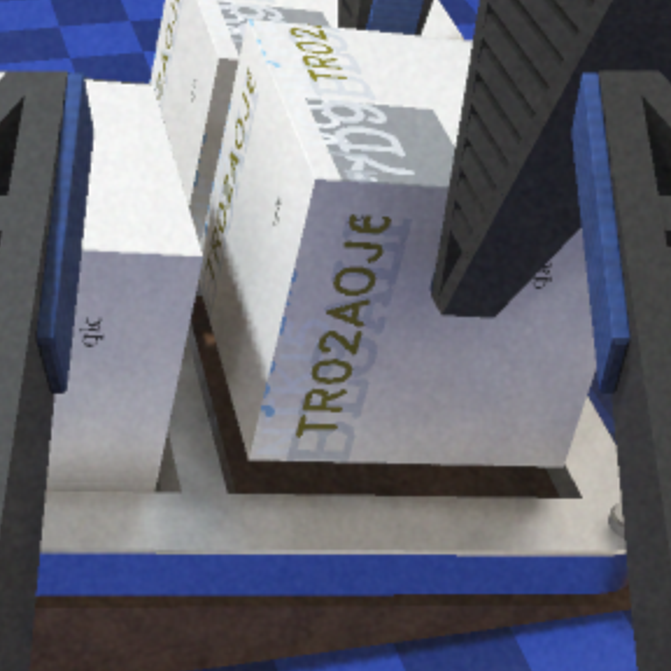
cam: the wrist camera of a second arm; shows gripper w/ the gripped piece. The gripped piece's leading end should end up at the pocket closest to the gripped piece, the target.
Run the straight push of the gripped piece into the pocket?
Yes. It's lined up and straight, so push it straight in.
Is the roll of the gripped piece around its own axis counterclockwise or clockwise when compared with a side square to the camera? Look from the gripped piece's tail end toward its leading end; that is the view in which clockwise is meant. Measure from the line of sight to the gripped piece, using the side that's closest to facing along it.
counterclockwise
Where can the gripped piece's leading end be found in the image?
[369, 364]
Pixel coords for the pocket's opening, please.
[365, 381]
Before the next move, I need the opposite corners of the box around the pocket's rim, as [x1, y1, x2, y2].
[185, 284, 565, 489]
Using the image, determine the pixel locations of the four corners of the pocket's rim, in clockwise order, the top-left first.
[185, 284], [467, 298], [565, 489], [239, 483]
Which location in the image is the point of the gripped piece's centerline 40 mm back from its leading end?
[431, 132]
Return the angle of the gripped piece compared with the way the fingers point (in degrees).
0°
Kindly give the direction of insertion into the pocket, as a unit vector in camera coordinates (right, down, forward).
[-0.21, 0.89, 0.41]
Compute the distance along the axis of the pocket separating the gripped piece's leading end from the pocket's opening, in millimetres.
3.1 mm
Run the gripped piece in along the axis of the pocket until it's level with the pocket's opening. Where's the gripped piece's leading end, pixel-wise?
[365, 380]
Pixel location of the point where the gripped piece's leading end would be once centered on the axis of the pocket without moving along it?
[370, 364]
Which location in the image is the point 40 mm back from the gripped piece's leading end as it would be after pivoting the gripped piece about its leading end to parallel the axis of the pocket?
[430, 131]
